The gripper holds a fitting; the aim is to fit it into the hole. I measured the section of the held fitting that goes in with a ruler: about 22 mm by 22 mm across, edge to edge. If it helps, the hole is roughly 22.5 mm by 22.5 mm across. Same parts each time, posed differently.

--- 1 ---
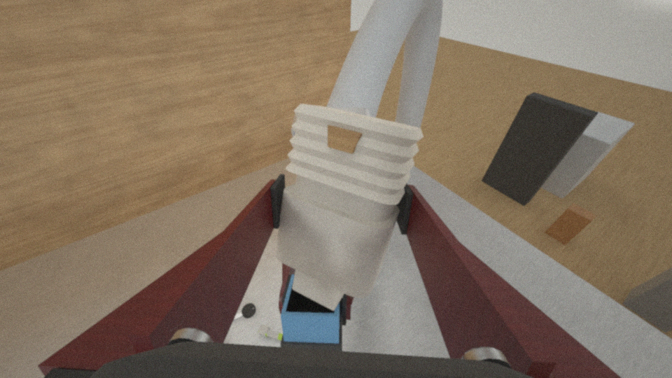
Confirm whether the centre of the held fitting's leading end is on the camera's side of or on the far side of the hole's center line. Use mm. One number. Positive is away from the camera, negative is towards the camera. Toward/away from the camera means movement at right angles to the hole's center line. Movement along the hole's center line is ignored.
0.4
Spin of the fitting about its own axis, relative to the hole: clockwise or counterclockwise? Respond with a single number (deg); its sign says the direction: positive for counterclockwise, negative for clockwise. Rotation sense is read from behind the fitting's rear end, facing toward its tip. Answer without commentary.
-22
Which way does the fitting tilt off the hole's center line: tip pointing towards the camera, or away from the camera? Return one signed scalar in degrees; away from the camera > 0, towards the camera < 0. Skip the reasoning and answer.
-2
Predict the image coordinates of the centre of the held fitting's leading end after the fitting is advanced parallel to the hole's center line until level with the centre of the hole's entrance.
(322, 291)
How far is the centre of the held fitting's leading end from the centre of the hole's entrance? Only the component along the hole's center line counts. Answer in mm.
3.4 mm

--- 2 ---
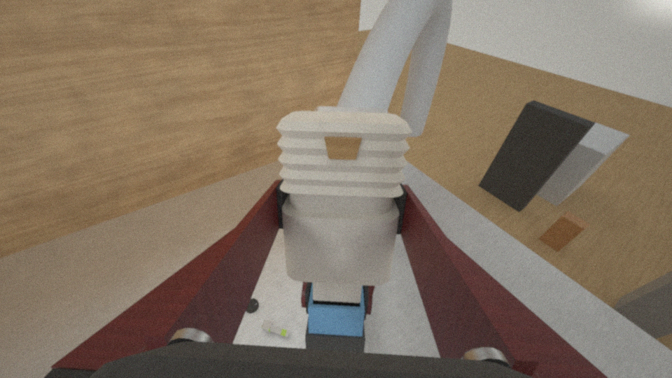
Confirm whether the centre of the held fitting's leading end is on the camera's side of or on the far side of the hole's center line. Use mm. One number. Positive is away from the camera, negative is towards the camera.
0.0
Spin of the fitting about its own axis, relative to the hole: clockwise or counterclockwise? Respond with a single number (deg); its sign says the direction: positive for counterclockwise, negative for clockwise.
0
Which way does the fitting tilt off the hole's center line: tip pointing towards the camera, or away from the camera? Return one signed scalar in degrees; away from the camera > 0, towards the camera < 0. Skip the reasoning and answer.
0
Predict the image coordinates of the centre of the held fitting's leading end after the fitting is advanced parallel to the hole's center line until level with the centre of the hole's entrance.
(337, 287)
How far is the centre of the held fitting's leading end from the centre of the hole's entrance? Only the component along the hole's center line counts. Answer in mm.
1.7 mm

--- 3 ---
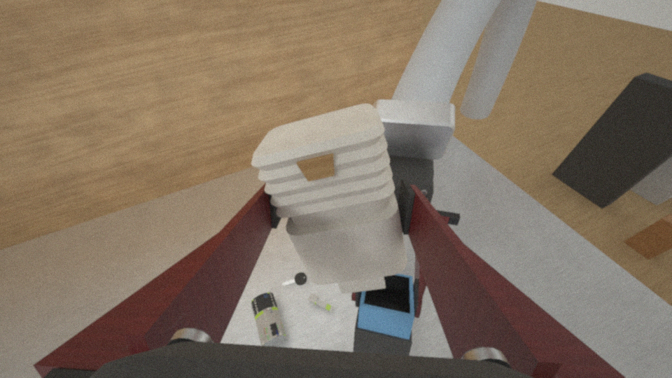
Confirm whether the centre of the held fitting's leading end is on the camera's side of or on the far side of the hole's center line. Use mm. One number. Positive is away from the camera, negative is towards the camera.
1.3
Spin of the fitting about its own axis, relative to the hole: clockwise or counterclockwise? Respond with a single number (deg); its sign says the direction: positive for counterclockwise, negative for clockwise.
11
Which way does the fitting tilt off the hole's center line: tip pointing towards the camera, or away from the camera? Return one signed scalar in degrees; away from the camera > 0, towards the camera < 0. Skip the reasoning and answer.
7
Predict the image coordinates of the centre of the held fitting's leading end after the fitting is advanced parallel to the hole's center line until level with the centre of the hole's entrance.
(361, 282)
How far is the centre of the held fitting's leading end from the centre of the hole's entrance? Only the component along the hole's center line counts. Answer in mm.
7.1 mm
